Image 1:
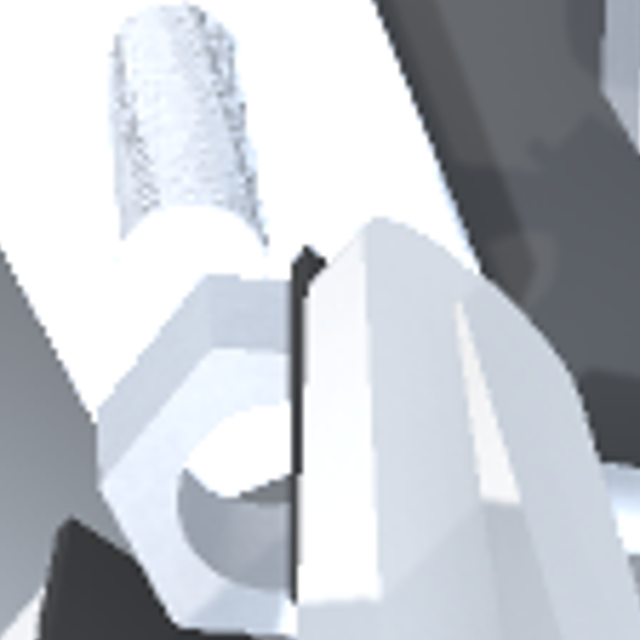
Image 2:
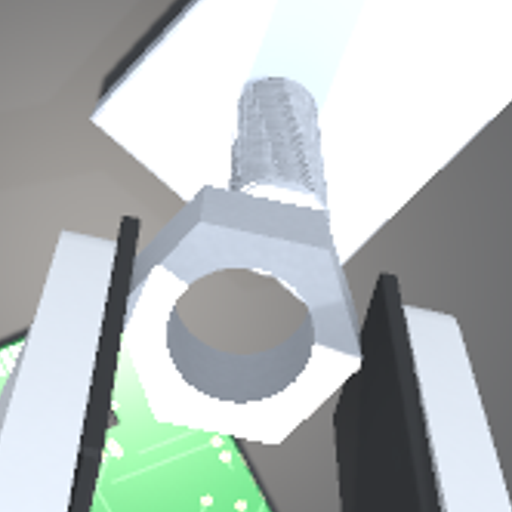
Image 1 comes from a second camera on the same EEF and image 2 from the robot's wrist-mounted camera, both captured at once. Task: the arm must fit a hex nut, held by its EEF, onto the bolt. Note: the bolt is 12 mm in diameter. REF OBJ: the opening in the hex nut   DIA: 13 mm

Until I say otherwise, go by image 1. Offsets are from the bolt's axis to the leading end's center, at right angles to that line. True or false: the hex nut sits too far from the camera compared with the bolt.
False
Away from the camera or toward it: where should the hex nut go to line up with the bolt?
Away from it
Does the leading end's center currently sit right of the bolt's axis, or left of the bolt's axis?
right
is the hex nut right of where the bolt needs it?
yes
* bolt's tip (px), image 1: (192, 277)
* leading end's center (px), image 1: (274, 416)
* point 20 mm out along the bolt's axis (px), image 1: (205, 407)
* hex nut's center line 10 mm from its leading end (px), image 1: (286, 498)
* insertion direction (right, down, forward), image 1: [-0.08, -0.53, 0.84]
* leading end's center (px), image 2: (242, 291)
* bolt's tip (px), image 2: (277, 229)
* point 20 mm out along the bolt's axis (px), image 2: (277, 301)
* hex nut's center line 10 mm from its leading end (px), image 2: (239, 336)
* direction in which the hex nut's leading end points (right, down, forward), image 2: [0.01, -0.44, 0.90]
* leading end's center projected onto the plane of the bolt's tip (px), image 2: (246, 203)
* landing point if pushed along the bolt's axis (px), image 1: (249, 253)
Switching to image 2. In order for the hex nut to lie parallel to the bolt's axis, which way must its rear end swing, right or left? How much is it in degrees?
0°
